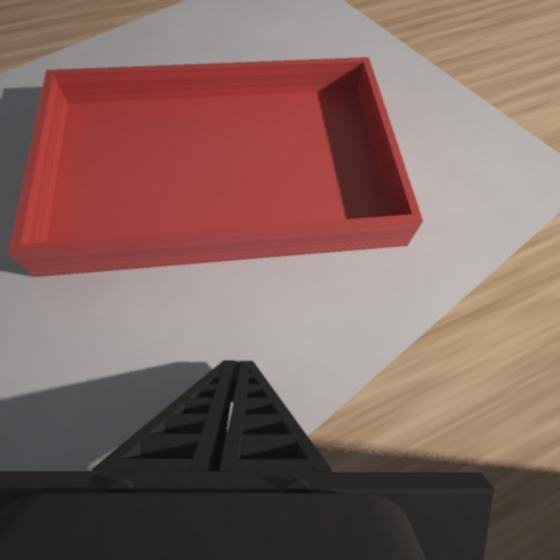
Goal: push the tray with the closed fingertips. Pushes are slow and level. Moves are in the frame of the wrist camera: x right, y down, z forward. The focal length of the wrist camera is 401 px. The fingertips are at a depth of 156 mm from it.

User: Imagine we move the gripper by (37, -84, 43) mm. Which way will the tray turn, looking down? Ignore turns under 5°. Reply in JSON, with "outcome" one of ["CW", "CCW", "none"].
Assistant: {"outcome": "CCW"}

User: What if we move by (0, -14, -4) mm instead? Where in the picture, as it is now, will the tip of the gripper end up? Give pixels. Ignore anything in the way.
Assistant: (236, 335)
